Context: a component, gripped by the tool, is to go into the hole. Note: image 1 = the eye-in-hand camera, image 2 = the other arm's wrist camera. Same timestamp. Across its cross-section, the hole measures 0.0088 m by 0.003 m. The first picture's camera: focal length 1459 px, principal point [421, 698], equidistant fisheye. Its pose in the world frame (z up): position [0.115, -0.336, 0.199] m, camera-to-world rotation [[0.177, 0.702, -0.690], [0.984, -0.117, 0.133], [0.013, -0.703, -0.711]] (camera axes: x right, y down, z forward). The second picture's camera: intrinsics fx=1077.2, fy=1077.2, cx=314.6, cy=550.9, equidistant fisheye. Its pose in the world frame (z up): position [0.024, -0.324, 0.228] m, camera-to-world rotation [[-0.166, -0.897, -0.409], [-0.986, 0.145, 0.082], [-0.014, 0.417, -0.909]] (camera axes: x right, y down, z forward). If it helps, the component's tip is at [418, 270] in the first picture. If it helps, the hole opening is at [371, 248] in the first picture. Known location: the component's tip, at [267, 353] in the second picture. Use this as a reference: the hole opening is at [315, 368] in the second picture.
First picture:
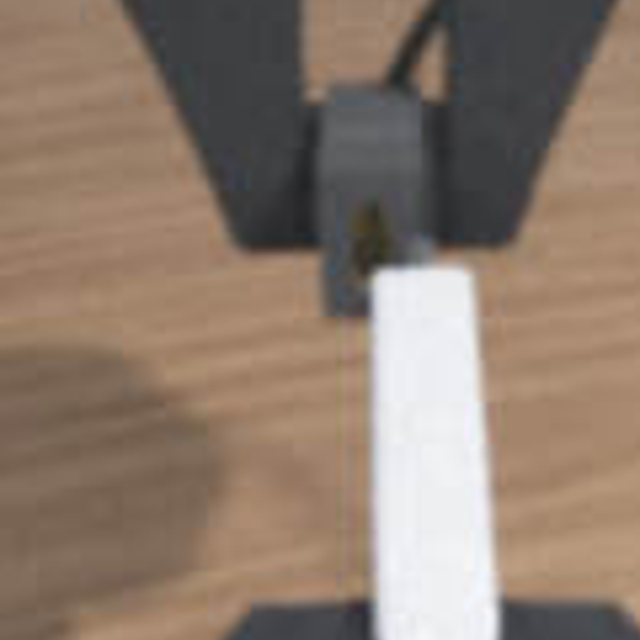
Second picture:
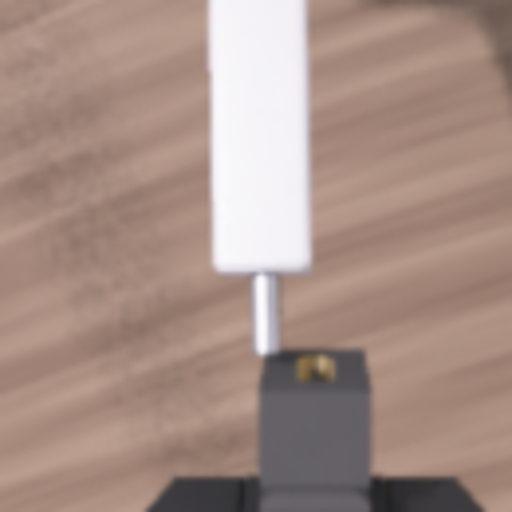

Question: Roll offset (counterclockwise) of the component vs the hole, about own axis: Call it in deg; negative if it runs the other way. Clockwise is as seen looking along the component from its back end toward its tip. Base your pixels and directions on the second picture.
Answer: 0.6

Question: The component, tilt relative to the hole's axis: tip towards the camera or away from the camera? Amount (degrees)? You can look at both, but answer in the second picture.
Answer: 11.9° towards

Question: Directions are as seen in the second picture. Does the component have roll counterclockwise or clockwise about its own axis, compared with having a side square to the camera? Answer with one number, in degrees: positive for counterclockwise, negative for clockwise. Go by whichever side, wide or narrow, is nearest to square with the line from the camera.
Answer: -2.1

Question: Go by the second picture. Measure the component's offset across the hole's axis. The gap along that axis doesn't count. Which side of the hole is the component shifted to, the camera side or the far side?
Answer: The far side, 2 mm.

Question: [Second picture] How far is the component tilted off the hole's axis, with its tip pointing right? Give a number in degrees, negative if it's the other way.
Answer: 0.8
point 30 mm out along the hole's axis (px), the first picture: [364, 441]
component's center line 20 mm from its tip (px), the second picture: [263, 127]
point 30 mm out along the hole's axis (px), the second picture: [315, 16]
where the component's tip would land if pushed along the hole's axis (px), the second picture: [267, 363]
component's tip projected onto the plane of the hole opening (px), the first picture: [418, 265]
